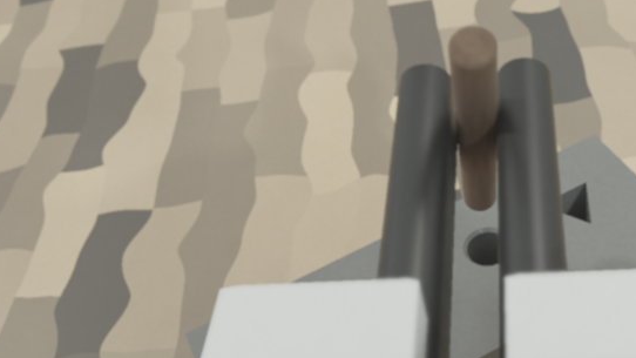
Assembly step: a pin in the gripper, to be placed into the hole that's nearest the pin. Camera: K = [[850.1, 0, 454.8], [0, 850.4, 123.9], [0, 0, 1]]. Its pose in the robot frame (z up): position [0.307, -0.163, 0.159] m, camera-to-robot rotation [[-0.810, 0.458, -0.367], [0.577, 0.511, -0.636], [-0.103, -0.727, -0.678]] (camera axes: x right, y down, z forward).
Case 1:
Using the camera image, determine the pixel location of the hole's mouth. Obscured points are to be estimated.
[487, 246]
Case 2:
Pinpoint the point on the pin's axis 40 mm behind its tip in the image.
[473, 58]
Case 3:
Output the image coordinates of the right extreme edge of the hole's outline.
[509, 244]
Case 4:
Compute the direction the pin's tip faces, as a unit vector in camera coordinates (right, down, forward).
[0.04, 0.40, 0.92]
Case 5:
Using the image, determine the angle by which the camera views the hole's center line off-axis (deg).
38.9°
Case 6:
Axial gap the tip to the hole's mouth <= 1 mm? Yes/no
No
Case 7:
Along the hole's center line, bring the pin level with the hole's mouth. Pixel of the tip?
[487, 253]
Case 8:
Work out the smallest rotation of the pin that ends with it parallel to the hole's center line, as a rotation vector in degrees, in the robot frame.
[21, -11, 0]
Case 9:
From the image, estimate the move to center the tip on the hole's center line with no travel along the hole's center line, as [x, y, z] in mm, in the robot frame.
[-0.8, -0.9, 0.0]
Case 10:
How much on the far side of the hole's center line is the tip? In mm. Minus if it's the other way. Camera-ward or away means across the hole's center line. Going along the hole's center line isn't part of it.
-1.2
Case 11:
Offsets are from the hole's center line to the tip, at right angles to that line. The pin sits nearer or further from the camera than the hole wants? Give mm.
Nearer, 1.2 mm.
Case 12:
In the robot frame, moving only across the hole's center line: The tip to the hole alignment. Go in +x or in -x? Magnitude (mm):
-x, 0.8 mm
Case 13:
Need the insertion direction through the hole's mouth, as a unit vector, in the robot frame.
[0.00, 0.00, -1.00]
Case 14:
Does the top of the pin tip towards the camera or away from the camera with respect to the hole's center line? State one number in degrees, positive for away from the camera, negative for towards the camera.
-23.6
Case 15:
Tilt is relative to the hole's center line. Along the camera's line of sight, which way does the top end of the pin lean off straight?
Toward the camera
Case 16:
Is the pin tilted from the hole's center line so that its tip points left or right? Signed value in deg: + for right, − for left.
-1.4
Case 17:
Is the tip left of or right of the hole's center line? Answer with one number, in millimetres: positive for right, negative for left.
-0.2
